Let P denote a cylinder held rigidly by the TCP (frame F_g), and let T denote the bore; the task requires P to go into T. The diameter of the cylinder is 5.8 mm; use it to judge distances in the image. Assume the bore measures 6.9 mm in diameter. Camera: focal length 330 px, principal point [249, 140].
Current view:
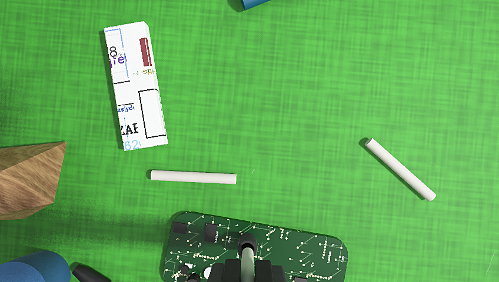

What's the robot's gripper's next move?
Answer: It's lined up and straight, so push it straight in.
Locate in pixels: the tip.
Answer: [247, 253]
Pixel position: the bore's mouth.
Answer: [247, 249]
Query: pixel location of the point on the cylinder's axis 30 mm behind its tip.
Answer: [247, 277]
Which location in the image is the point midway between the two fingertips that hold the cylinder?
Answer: [247, 275]
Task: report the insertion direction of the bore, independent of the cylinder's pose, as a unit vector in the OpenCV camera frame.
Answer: [0.00, 0.00, 1.00]
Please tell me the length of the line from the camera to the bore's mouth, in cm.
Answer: 18.1 cm
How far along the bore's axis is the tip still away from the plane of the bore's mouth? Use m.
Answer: 0.0043 m
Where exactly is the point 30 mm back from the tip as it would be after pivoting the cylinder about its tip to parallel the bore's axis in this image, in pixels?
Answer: [247, 277]
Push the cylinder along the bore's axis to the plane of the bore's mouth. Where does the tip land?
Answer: [247, 250]
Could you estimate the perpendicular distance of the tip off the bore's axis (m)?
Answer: 0.0004 m
